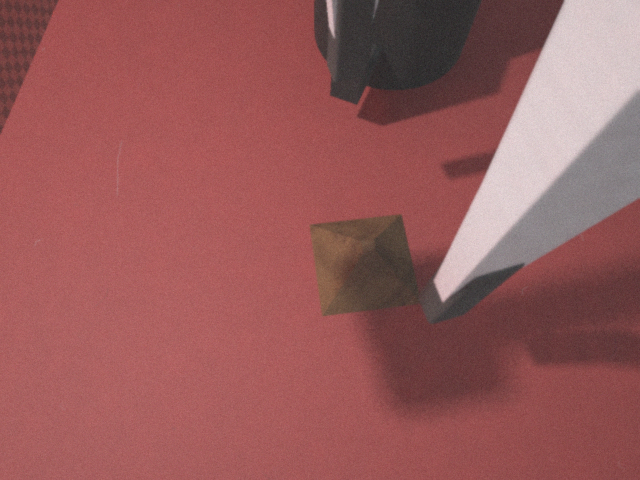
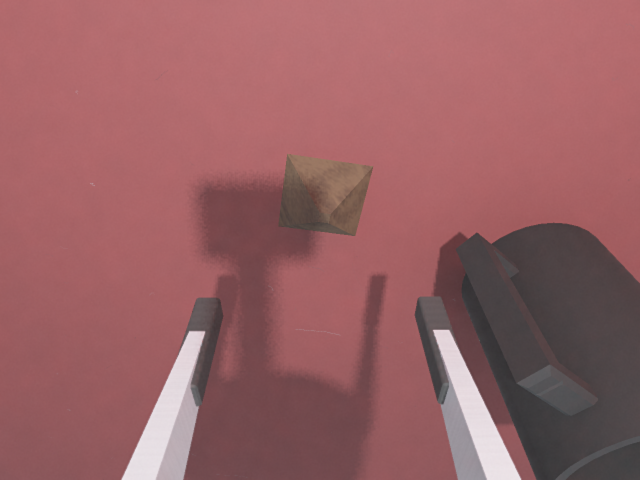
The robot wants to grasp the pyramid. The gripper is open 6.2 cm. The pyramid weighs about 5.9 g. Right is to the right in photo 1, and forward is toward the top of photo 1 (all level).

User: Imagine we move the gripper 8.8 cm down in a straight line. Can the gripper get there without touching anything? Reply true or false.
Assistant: false
